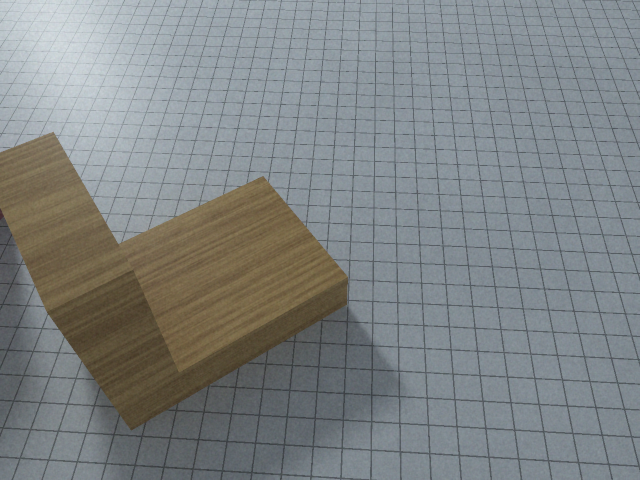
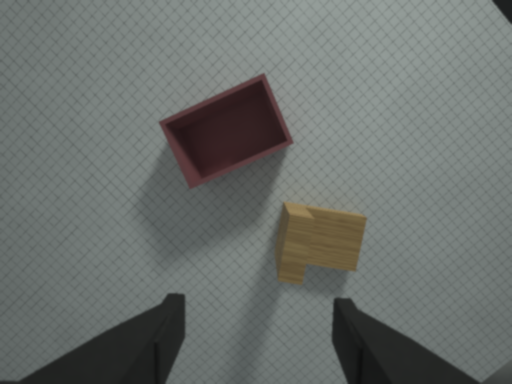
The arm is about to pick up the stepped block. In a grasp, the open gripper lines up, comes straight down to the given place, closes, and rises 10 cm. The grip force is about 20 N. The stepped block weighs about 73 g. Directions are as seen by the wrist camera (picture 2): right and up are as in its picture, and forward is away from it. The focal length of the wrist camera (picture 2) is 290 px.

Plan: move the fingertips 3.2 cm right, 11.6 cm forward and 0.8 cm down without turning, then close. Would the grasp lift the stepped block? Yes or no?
No
